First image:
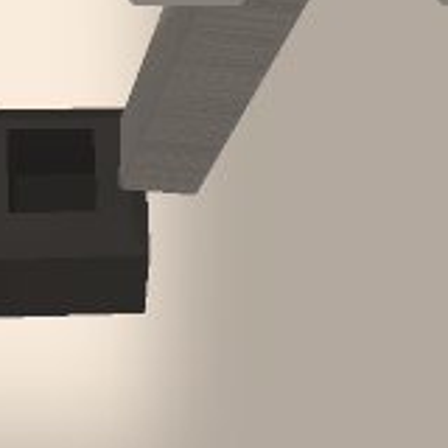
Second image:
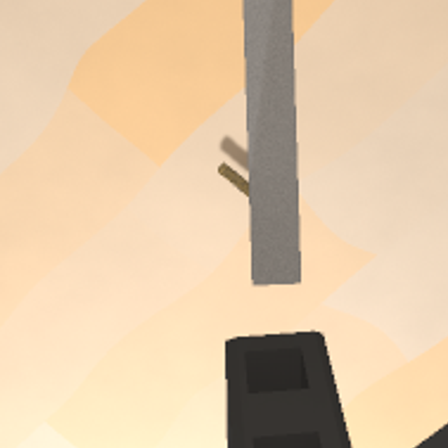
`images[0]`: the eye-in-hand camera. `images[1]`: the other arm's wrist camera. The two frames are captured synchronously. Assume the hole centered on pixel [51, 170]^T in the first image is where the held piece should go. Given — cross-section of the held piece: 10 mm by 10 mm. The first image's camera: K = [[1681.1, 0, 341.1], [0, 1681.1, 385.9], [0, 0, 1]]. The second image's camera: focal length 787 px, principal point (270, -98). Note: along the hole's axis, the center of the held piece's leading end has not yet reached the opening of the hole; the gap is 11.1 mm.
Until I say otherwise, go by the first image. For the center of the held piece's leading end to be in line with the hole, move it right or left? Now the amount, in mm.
Left, 13.8 mm

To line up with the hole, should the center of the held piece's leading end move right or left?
Left

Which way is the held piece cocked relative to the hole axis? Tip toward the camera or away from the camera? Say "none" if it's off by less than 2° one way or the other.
none

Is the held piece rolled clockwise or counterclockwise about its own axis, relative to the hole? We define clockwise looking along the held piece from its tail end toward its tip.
Clockwise

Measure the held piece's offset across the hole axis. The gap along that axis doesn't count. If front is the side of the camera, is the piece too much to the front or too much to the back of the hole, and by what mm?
Too much to the front, 1.3 mm.

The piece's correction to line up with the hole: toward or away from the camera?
Away

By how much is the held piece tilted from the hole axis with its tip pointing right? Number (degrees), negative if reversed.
-7
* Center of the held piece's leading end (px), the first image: (159, 154)
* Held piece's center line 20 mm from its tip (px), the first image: (186, 98)
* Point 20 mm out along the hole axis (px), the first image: (46, 120)
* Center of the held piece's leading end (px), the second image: (275, 273)
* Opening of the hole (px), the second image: (275, 369)
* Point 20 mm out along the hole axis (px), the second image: (274, 271)
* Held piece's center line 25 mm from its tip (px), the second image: (272, 152)
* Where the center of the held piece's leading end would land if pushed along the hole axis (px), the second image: (276, 322)
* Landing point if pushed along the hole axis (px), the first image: (157, 180)
